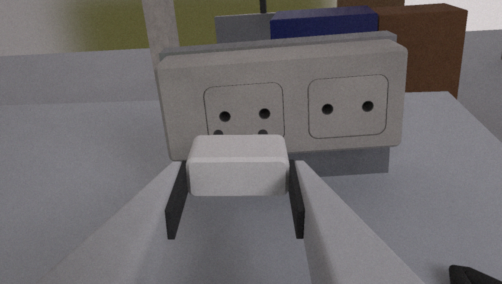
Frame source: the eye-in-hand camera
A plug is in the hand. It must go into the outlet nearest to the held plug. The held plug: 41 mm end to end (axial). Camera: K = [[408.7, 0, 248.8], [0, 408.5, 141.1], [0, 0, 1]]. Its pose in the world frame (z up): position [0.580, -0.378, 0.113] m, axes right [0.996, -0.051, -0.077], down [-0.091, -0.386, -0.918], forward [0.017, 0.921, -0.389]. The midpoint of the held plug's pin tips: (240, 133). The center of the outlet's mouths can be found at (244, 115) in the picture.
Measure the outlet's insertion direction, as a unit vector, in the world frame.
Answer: [0.06, 1.00, 0.00]
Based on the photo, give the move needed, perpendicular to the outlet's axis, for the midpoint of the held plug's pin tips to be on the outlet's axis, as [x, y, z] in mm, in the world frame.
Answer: [1.5, -0.1, 0.5]
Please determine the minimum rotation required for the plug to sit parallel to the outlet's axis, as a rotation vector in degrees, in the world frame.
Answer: [0, 0, 0]
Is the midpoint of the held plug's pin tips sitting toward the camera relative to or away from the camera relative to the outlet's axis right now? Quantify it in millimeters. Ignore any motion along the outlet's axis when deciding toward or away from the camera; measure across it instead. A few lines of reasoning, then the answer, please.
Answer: Tip at (240, 133), outlet at (244, 115)
Gap along the axis ≈ 22.4 mm
Pushed straight in, it lands at (241, 116)
Its miss has a component of 1.3 px away from the camera
Scale that way ≈ 1.98 px/mm
Offset = 1.3 / 1.98 = 0.7 mm
=> away, 0.7 mm
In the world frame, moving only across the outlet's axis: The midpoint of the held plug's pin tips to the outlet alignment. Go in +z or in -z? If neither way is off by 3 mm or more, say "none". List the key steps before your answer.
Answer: Move right ≈ 1.4 mm, along [0.99, -0.05, -0.13]
Move away from the camera ≈ -0.7 mm, along [-0.13, 0.01, -0.99]
z: 1.4 × -0.13 + -0.7 × -0.99 = 0.5 mm
=> none
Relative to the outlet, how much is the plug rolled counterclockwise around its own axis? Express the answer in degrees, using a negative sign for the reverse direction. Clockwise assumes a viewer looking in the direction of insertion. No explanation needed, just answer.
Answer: -4
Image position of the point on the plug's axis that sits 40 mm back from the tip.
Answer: (237, 177)
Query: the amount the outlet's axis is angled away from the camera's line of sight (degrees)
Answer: 19 degrees
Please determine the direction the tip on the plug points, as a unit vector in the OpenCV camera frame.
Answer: [0.00, -0.39, 0.92]
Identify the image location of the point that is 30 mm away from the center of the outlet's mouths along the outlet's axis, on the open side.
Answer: (243, 139)
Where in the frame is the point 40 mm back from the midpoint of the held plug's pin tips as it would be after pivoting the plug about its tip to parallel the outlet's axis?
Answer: (237, 177)
